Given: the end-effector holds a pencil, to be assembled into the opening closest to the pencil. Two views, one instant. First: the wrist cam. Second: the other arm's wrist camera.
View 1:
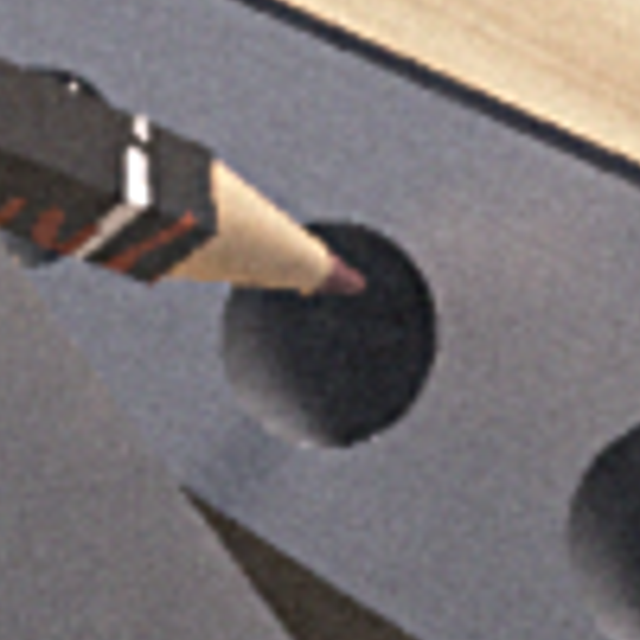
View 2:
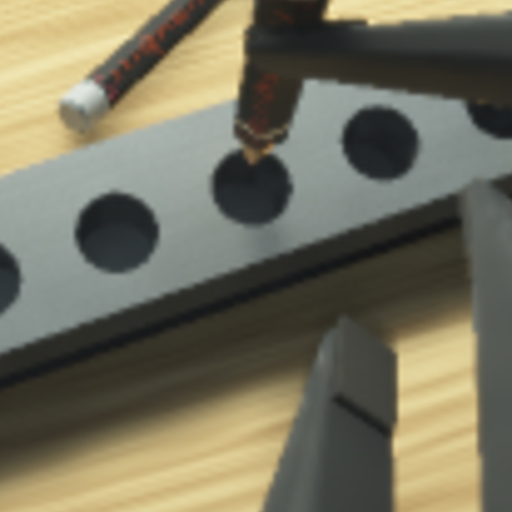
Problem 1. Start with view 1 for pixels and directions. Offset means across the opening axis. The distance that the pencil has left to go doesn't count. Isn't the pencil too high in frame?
Yes
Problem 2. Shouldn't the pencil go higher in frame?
No
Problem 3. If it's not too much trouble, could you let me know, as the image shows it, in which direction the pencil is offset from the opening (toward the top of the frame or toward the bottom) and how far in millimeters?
Toward the top of the frame, 3.7 mm
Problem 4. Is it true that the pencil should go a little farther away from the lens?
Yes
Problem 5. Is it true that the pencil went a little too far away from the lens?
No
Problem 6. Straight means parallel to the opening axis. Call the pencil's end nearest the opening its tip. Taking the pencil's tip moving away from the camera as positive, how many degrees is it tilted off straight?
-2.7°
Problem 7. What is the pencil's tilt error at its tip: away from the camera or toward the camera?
The tip is off by 2.7° toward the camera.
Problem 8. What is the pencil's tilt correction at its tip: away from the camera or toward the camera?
The tip needs 2.7° away from the camera.
